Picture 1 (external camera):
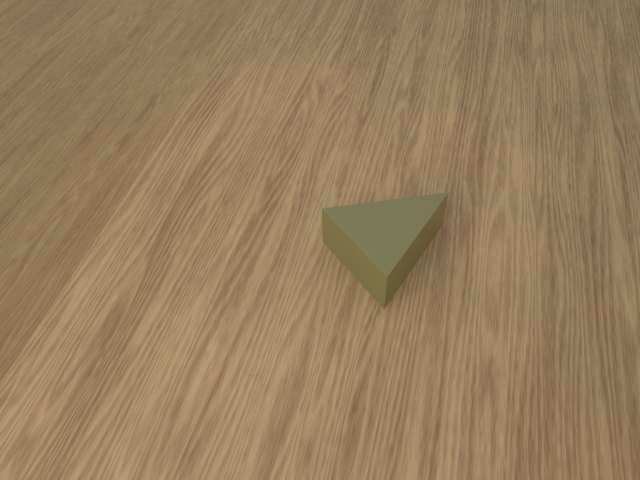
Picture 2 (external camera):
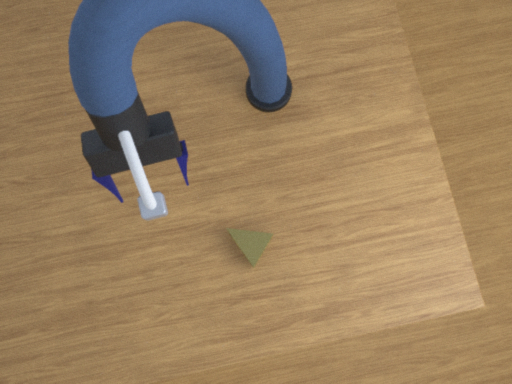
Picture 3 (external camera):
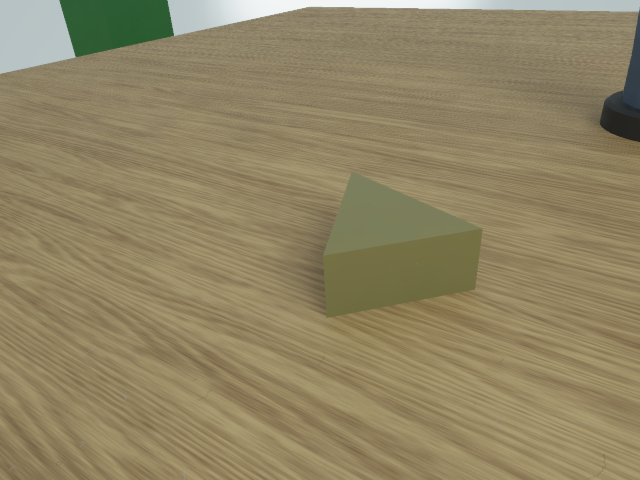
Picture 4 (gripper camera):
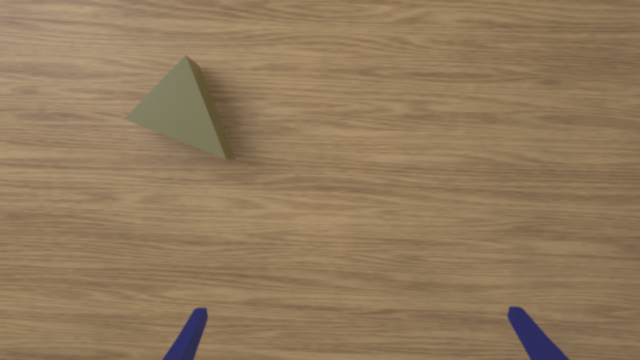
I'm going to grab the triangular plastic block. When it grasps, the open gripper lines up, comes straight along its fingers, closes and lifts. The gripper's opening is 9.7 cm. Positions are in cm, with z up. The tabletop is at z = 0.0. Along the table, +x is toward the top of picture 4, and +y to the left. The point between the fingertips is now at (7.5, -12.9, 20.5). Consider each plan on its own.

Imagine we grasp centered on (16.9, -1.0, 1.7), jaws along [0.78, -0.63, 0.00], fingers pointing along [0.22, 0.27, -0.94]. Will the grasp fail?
No.

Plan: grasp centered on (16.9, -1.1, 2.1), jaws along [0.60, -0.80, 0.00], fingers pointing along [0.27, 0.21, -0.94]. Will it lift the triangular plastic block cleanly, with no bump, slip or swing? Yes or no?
Yes

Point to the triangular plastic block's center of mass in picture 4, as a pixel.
(186, 113)

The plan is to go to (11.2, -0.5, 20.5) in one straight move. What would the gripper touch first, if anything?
Nothing

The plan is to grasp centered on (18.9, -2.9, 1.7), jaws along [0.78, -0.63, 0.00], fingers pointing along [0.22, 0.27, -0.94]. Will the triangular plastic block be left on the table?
Yes.

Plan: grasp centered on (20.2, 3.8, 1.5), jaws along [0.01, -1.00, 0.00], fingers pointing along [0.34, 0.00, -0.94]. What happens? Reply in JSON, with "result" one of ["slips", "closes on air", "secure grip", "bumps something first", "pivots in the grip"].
{"result": "bumps something first"}

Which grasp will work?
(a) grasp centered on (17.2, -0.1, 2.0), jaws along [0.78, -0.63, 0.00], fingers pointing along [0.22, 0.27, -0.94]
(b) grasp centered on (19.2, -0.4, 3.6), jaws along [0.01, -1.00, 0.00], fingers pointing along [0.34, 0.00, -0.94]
(a)
